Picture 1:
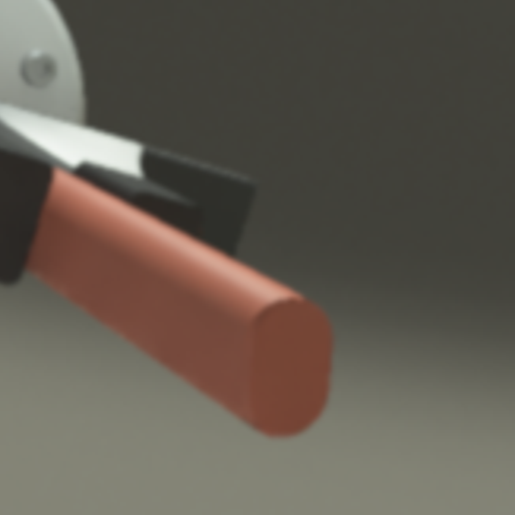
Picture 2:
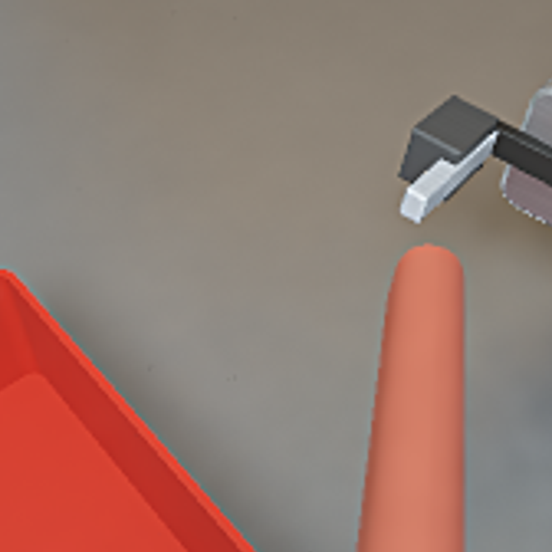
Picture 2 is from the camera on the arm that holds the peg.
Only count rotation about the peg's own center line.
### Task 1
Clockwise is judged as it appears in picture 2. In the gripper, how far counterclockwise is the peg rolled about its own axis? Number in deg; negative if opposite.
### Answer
-15

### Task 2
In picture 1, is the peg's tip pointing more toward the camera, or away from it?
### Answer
toward
